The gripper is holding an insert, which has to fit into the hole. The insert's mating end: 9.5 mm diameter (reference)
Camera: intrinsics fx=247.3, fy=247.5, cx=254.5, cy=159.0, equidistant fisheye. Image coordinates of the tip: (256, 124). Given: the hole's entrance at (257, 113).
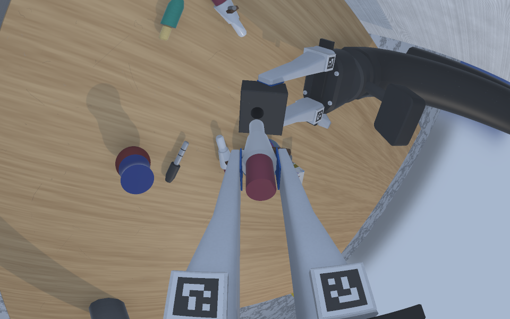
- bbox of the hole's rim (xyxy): [250, 107, 263, 118]
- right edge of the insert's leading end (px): (261, 124)
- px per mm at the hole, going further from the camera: 1.2
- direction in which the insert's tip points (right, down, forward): [-0.03, -0.60, 0.80]
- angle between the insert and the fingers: 0°
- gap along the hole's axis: 21.5 mm
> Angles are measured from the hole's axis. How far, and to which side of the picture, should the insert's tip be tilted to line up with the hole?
2° to the right
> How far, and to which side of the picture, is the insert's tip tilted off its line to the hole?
2° to the left
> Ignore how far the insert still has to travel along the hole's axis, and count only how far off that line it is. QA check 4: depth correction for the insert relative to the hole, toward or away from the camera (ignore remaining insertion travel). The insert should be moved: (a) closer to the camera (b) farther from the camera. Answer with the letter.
b
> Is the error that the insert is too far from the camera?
No
